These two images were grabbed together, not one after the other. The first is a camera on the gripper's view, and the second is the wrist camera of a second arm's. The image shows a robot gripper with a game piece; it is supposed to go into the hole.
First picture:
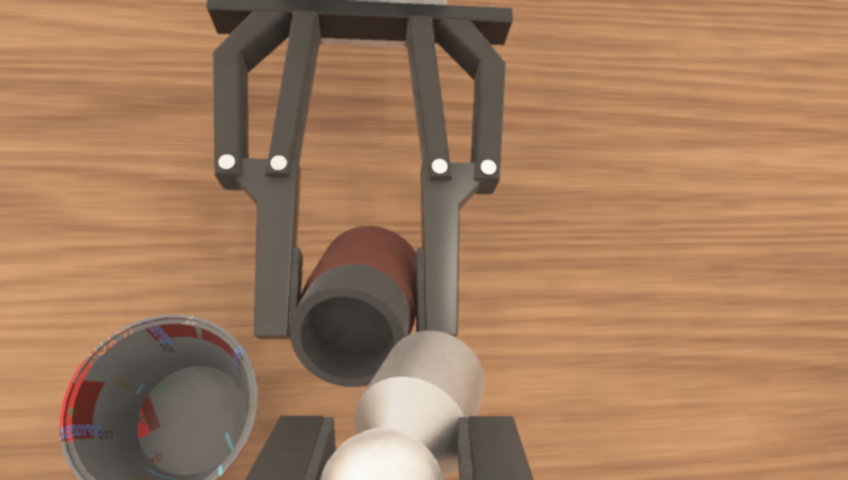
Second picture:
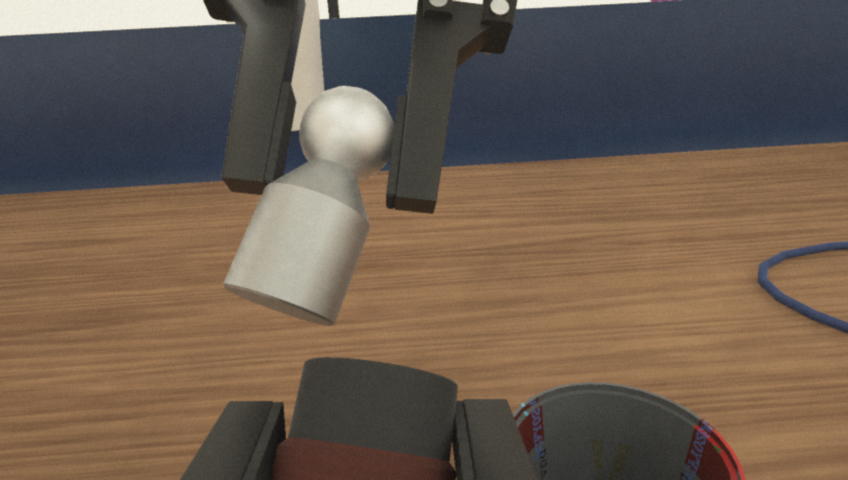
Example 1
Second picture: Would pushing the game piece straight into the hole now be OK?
Not yet. Tilt the game piece's rear end 9 degrees to the left and 7 degrees further from the camera, pivoting on its leading end. Move the game piece 23.7 mm to the right and 6.1 mm nearer to the camera. Then guide it straight in.
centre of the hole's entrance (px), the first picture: (346, 339)
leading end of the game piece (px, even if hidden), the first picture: (434, 376)
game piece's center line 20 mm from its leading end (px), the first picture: (414, 421)
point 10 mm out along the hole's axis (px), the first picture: (338, 359)
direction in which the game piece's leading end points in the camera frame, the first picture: [0.24, -0.25, 0.94]
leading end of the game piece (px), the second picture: (279, 307)
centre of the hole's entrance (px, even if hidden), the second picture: (381, 374)
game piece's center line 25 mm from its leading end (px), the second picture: (320, 203)
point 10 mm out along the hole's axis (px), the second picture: (389, 326)
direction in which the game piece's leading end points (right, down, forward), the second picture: [-0.31, 0.91, -0.28]
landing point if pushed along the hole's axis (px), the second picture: (266, 359)
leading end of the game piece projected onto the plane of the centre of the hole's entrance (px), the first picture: (436, 352)
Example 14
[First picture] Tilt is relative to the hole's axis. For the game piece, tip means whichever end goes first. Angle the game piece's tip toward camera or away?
toward
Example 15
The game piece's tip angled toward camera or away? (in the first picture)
away
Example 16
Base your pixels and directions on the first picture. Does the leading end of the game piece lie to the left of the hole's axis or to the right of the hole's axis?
right
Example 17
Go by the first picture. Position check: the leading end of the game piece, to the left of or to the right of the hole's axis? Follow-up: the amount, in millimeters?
24.3 mm right
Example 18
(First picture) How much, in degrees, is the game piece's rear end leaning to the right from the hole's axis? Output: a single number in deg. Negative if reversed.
-11
